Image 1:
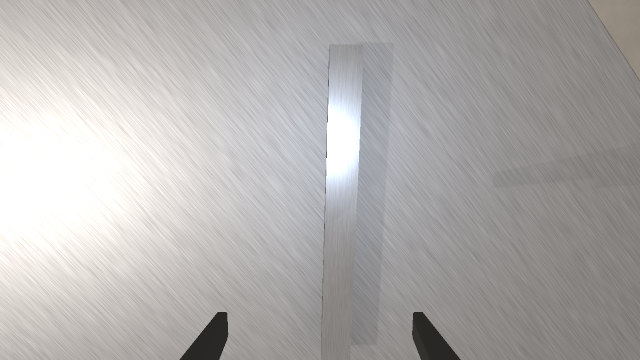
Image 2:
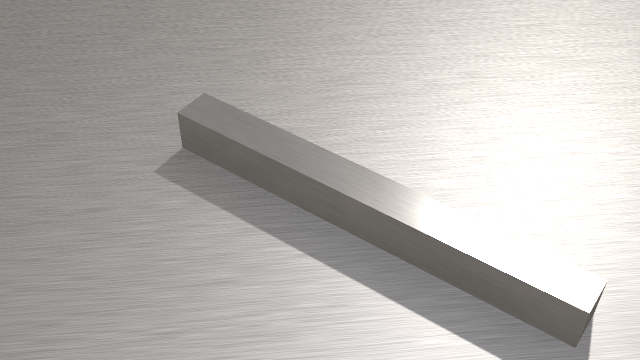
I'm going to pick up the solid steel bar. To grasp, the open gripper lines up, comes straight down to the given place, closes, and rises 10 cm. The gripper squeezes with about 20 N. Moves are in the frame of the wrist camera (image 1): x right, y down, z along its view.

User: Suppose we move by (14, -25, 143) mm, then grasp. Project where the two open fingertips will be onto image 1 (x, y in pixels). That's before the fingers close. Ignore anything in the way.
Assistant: (295, 214) and (382, 214)

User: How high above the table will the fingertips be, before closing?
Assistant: 17 mm

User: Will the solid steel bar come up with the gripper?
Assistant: Yes.
